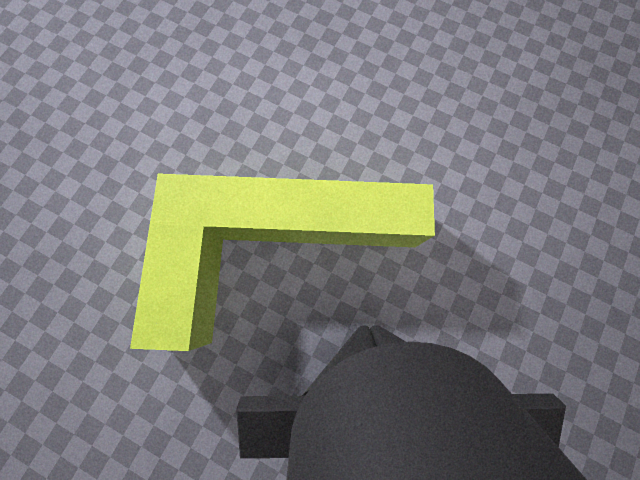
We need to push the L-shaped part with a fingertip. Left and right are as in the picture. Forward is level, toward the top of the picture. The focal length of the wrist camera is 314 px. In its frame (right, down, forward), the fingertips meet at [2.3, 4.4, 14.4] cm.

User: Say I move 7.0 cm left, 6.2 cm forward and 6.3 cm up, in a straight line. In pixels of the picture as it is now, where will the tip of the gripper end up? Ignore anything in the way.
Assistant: [165, 142]

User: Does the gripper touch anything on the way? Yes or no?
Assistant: No
